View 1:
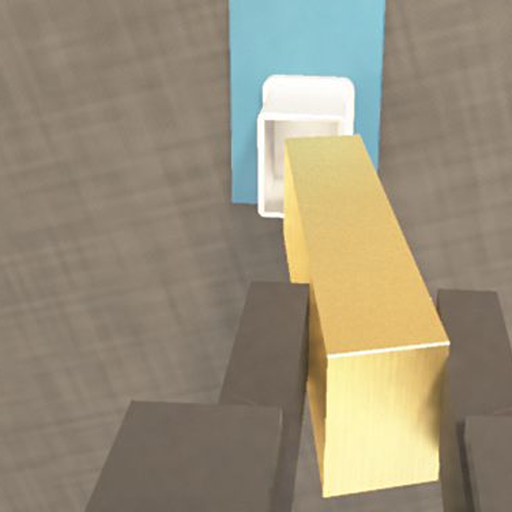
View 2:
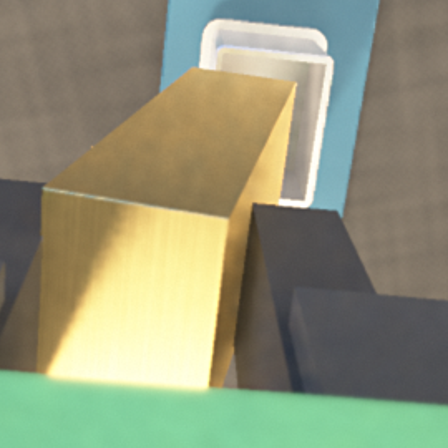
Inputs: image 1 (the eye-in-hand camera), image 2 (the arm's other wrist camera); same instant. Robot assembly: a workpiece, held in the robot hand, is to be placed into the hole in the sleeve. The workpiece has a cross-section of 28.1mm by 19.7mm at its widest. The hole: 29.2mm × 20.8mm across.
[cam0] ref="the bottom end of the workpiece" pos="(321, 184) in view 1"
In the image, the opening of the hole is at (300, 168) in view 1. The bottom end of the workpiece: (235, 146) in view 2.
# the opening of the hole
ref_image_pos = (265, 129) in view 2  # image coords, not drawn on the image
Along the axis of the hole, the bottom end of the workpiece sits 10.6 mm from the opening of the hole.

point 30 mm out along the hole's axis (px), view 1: (287, 228)
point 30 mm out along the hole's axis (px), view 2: (280, 174)
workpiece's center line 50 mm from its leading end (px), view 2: (178, 237)
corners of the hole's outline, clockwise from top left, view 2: (223, 52), (326, 63), (305, 201), (207, 192)
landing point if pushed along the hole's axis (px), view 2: (232, 132)
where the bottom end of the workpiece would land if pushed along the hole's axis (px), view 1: (324, 165)
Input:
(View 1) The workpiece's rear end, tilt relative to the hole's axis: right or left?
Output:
right
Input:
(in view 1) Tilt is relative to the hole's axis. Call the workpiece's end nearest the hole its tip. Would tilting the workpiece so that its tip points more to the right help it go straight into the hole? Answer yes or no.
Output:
yes
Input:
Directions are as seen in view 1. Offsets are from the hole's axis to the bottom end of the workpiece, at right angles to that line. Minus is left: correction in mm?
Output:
-6.4 mm
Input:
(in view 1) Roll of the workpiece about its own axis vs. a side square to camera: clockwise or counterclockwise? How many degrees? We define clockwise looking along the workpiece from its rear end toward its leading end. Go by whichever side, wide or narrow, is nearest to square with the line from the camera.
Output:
clockwise, 15 degrees
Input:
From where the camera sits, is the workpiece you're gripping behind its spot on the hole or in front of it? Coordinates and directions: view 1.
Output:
In front
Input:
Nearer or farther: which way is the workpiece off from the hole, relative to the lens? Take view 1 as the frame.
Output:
Nearer
